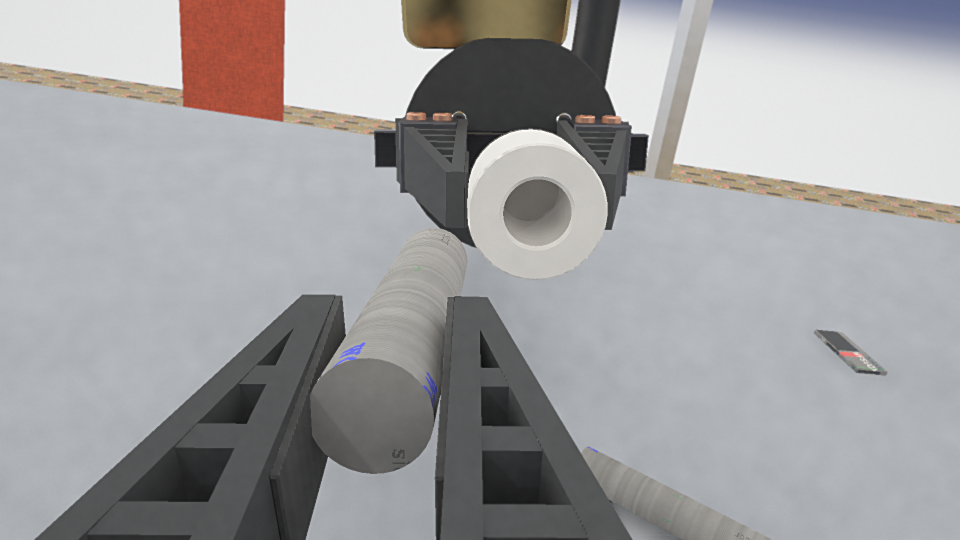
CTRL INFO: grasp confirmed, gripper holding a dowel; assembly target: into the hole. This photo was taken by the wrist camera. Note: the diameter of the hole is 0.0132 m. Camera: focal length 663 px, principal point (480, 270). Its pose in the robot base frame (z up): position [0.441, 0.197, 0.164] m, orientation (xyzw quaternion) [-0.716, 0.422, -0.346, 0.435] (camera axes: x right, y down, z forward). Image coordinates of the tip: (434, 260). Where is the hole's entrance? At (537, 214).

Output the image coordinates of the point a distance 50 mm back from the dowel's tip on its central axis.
(388, 372)
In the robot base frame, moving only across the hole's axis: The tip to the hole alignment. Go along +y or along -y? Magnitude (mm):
-y, 16.6 mm
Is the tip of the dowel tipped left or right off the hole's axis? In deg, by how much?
right, 2 degrees
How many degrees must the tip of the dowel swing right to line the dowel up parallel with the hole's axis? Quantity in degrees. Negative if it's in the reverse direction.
-2
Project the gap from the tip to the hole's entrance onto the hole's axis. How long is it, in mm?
Hard to tell when looking along the axis: probably 0 to 10 mm. A look from the side would settle it.
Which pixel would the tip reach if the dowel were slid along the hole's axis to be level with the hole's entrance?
(435, 250)
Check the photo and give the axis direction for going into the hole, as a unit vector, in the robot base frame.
[0.91, 0.41, -0.08]
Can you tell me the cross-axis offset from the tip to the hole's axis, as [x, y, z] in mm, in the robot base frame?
[8.2, -16.6, 9.6]
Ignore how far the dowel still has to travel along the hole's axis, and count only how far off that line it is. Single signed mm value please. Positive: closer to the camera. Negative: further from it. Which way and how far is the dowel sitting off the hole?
-5.7
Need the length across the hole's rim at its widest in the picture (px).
69 px
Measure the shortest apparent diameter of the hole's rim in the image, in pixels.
66 px
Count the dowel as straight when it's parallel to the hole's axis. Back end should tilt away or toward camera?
away
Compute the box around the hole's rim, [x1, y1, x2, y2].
[503, 180, 572, 247]
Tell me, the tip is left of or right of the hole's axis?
left
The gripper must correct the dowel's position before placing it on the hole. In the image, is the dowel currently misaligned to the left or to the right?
To the left
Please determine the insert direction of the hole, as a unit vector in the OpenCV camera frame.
[-0.01, -0.32, 0.95]
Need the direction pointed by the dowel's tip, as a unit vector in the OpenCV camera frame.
[0.03, -0.26, 0.96]
